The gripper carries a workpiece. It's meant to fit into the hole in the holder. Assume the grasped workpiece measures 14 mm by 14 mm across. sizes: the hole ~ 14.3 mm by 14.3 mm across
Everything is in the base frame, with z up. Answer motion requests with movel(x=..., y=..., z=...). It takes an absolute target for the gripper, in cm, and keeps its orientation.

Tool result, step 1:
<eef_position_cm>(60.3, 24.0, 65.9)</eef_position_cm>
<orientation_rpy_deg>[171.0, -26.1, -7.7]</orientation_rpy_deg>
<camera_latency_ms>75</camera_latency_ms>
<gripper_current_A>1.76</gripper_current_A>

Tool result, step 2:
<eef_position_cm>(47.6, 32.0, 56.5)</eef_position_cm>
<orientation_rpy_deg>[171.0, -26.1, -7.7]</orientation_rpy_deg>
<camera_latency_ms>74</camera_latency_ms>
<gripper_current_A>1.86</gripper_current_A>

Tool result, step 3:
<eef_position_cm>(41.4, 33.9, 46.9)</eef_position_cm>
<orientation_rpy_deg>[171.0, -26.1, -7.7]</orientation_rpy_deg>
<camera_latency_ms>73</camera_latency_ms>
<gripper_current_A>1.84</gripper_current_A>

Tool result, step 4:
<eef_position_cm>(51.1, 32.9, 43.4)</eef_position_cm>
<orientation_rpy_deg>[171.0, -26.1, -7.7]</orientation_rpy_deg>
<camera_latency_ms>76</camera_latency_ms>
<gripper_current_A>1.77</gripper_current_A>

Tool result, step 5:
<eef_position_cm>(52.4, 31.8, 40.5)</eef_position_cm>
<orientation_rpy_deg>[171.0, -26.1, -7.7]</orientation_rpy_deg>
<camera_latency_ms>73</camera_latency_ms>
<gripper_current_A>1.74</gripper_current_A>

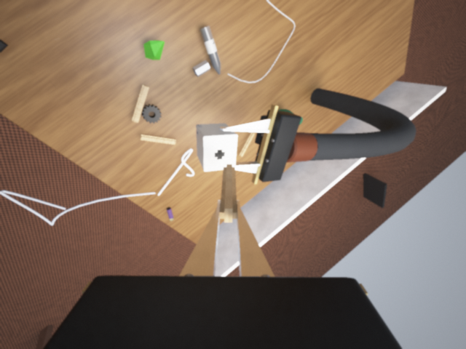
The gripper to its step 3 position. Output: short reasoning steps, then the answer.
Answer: Now at (52.4, 31.8, 40.5)
Move by (-11.0, 2.1, 6.4)
x: 52.4 - 11.0 = 41.4
y: 31.8 + 2.1 = 33.9
z: 40.5 + 6.4 = 46.9
Answer: movel(x=41.4, y=33.9, z=46.9)
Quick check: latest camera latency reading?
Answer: 73 ms
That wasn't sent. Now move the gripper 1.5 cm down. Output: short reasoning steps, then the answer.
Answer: Now at (52.4, 31.8, 40.5)
Move by (0.0, 0.0, -1.5)
x: 52.4 + 0.0 = 52.4
y: 31.8 + 0.0 = 31.8
z: 40.5 - 1.5 = 39.0
Answer: movel(x=52.4, y=31.8, z=39.0)
